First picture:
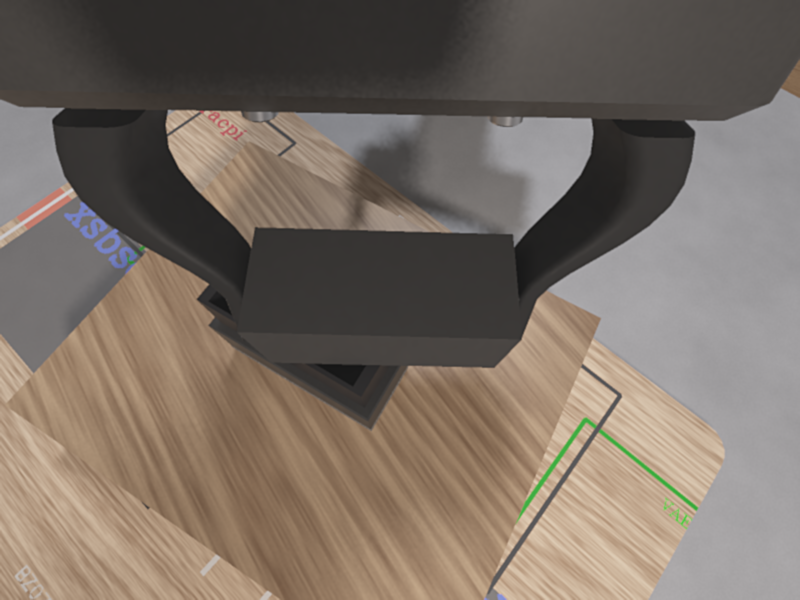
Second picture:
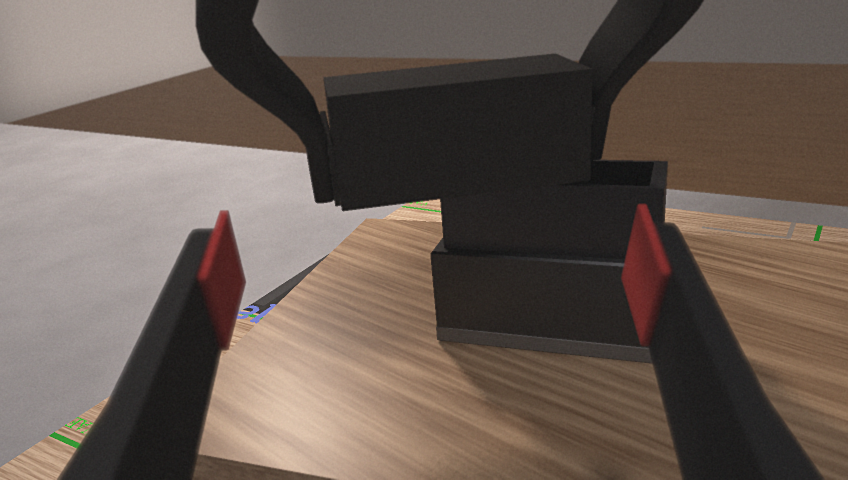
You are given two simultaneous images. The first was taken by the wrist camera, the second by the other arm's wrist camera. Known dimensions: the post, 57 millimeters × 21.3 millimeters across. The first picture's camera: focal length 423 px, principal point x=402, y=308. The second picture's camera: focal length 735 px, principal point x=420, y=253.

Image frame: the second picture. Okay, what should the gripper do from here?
Twist the held part 28.5° clockwise, as seen from its back end. Shift the held part 25.0 mm right and 5.5 mm away from the camera. Then push it straight on.
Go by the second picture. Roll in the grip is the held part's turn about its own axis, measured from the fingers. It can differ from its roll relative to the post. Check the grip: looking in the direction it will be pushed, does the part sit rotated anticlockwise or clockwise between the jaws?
It sits rotated clockwise between the jaws.
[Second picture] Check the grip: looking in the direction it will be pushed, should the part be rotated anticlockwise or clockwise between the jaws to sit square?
It should be rotated anticlockwise between the jaws.
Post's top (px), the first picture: x=297, y=316
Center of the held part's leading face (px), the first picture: x=384, y=320
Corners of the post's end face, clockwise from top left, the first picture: x=241, y=245, x=399, y=333, x=361, y=397, x=196, y=299
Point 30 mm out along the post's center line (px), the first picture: x=270, y=269
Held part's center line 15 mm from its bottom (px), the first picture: x=383, y=301
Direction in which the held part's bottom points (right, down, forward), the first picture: [-0.02, 0.36, 0.93]
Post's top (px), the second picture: x=553, y=171
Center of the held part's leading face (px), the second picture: x=457, y=180
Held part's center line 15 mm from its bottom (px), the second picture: x=454, y=123
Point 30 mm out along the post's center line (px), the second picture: x=551, y=55
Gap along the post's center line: 0.8 mm
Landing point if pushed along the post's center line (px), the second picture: x=457, y=183
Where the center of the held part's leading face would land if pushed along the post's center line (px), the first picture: x=384, y=321
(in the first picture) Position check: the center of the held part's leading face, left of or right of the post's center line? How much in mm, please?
Right, 23.9 mm
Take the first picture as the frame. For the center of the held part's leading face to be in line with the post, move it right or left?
Left
